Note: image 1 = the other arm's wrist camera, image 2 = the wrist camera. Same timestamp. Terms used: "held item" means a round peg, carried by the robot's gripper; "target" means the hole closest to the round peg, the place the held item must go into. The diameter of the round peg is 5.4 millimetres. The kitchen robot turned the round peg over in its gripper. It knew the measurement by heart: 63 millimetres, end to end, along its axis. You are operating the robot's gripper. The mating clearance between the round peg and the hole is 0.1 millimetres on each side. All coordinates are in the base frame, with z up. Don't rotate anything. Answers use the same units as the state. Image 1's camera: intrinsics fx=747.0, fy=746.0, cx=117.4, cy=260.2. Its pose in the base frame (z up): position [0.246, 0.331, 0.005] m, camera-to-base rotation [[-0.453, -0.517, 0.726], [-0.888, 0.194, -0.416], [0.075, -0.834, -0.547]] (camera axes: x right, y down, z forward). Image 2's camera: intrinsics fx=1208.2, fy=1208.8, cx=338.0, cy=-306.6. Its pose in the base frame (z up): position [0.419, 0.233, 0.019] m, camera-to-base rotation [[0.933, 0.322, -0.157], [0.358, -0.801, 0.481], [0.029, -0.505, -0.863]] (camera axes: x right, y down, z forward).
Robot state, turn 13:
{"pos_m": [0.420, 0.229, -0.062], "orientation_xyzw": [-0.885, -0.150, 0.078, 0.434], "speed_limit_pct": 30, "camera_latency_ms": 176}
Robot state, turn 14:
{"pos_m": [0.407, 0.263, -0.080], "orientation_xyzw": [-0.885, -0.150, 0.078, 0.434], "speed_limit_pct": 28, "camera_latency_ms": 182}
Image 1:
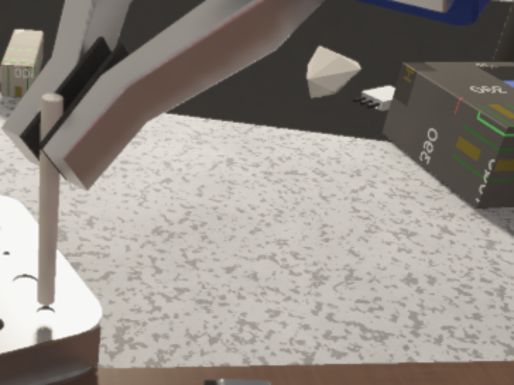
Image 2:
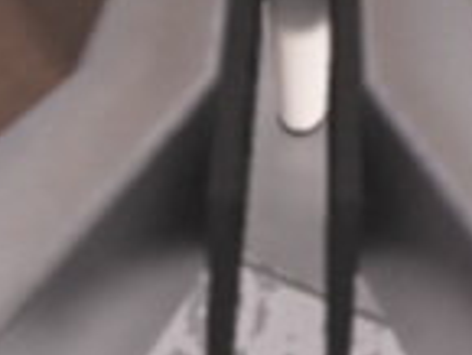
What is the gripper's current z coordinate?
-0.080
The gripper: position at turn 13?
[0.420, 0.229, -0.062]
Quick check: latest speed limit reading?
28%
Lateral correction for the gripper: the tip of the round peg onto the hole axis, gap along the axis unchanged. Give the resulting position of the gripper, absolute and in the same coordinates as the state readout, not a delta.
[0.407, 0.263, -0.080]
